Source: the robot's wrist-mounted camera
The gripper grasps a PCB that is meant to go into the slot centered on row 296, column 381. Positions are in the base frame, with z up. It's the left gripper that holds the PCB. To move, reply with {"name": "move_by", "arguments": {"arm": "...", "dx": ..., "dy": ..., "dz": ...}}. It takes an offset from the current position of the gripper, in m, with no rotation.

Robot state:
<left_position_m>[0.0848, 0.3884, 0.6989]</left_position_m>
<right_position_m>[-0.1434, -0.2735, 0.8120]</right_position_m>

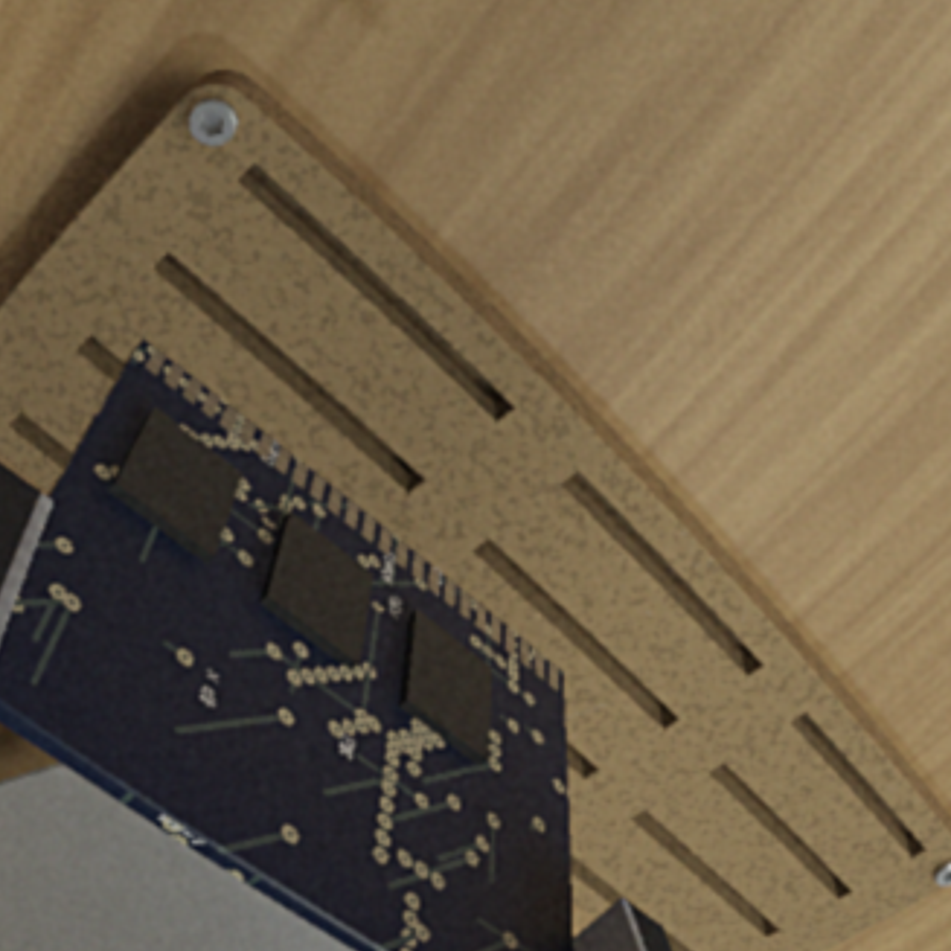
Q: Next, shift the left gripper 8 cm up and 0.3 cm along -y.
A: {"name": "move_by", "arguments": {"arm": "left", "dx": 0.0000, "dy": -0.0030, "dz": 0.0800}}
